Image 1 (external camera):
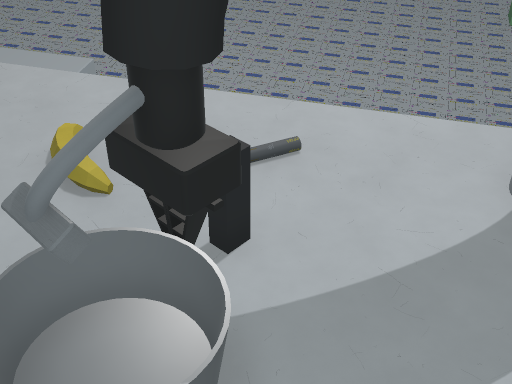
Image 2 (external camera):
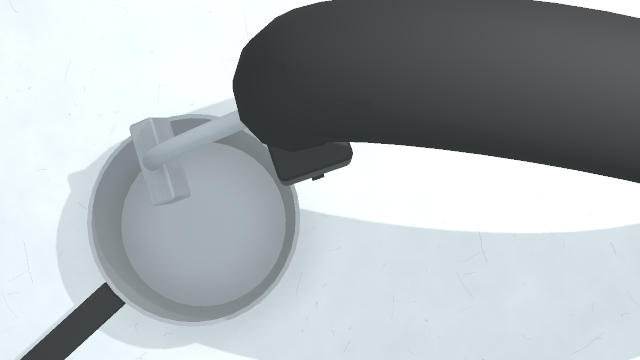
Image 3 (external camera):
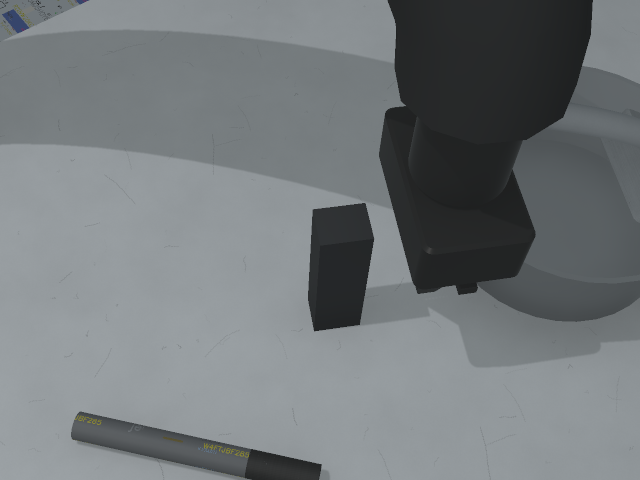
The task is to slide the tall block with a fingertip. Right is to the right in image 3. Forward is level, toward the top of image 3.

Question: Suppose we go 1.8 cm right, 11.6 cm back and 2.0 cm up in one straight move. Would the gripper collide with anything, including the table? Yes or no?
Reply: No
